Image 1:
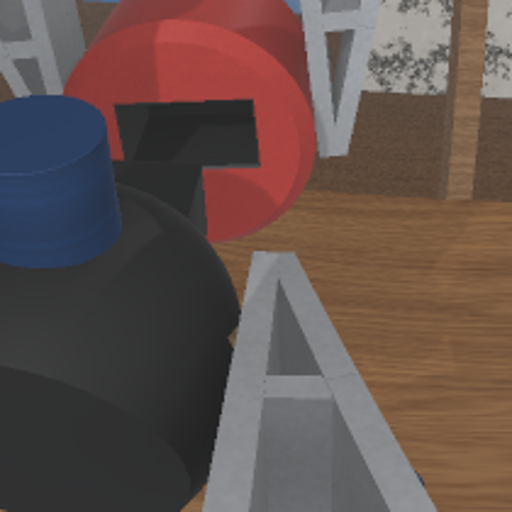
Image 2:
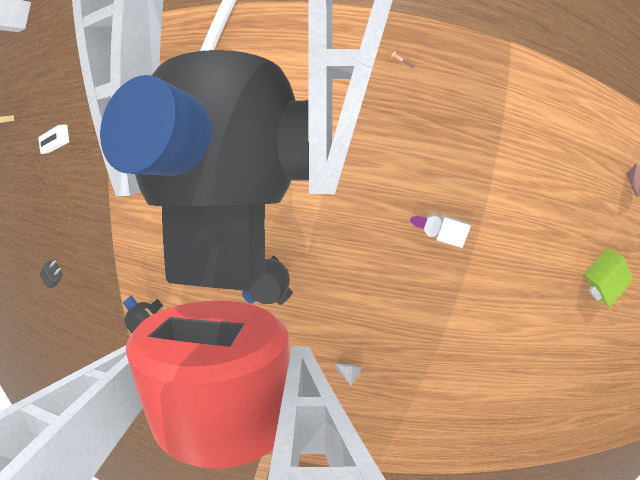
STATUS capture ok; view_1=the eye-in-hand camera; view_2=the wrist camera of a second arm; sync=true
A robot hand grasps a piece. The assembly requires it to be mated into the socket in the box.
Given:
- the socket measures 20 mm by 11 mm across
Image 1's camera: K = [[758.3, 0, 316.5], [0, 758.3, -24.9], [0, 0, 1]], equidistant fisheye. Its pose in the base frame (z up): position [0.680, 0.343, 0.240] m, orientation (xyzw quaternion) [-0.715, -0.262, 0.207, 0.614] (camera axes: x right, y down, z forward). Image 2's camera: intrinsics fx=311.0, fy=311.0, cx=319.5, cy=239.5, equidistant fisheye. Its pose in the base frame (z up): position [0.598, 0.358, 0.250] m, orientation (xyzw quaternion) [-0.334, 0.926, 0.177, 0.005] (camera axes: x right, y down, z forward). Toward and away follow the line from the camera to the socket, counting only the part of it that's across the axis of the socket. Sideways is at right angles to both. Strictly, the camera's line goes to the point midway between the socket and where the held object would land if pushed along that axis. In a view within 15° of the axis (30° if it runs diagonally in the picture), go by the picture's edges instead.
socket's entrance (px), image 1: [187, 136]
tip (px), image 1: [134, 191]
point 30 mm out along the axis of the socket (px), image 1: [150, 266]
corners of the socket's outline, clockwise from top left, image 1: [116, 105], [250, 100], [258, 165], [128, 168]
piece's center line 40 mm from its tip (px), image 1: [51, 422]
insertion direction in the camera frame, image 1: [-0.01, -0.31, 0.95]
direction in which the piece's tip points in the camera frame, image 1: [0.01, -0.33, 0.94]
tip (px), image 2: [216, 280]
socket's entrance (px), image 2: [196, 330]
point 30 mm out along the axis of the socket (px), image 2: [184, 199]
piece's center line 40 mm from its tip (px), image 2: [217, 96]
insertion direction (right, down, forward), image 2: [0.00, 0.98, 0.17]
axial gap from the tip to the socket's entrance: 12 mm
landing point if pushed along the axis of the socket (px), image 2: [221, 329]
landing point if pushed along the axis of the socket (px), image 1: [151, 146]
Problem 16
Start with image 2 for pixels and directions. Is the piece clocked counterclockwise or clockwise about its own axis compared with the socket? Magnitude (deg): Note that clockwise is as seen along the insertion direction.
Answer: clockwise, 3°
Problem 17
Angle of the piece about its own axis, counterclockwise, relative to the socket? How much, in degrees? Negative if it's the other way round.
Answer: -3
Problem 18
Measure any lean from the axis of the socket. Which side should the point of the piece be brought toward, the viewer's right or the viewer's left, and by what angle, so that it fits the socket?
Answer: The viewer's right, 2°
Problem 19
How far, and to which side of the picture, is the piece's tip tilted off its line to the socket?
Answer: 2° to the left
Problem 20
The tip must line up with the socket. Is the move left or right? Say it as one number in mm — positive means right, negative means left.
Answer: -6
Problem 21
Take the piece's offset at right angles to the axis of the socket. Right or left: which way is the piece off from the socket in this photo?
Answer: It's off to the right.
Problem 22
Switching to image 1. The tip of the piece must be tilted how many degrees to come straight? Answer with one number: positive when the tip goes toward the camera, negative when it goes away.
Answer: -2°
